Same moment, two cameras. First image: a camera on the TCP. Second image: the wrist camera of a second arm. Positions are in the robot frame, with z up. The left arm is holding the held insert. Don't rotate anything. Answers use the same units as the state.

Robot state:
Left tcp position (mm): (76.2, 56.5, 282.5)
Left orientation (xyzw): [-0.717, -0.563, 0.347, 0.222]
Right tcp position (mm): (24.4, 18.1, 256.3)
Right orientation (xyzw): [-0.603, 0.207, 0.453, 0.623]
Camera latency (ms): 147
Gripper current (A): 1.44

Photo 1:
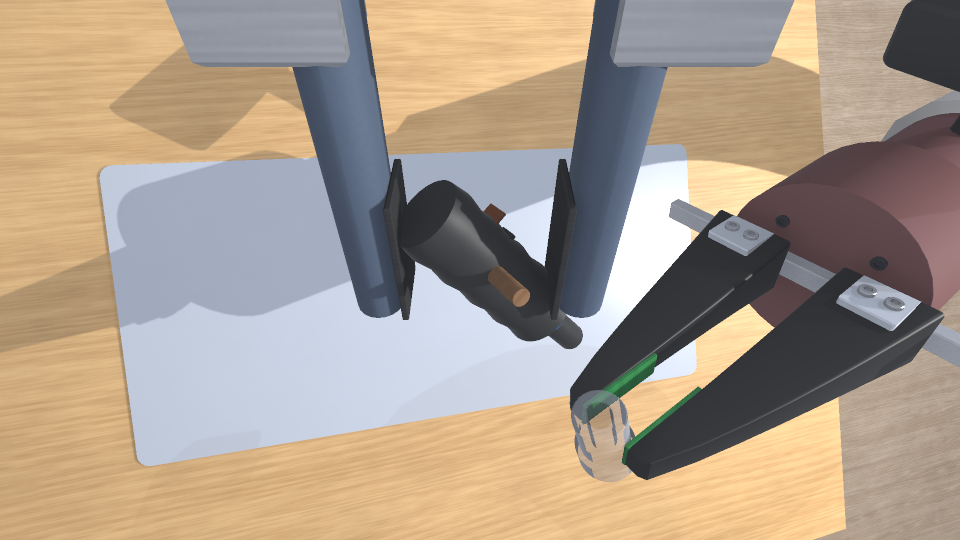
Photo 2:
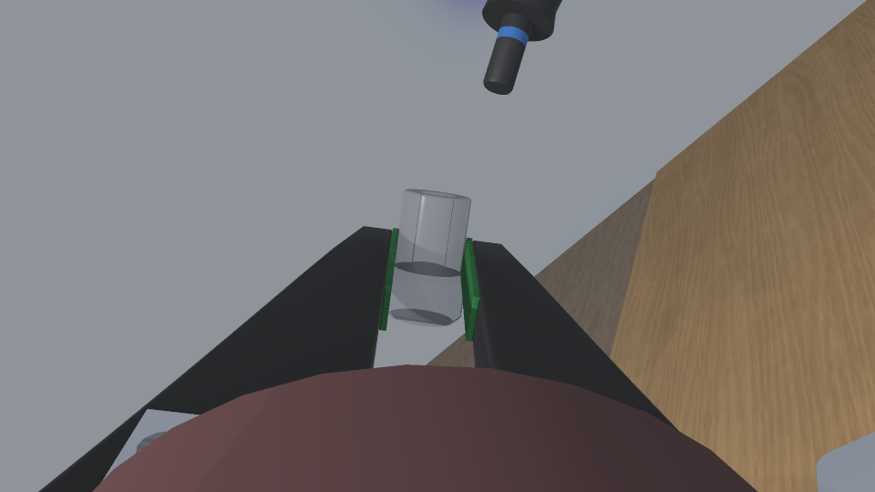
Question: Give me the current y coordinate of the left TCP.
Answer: 56.5 mm
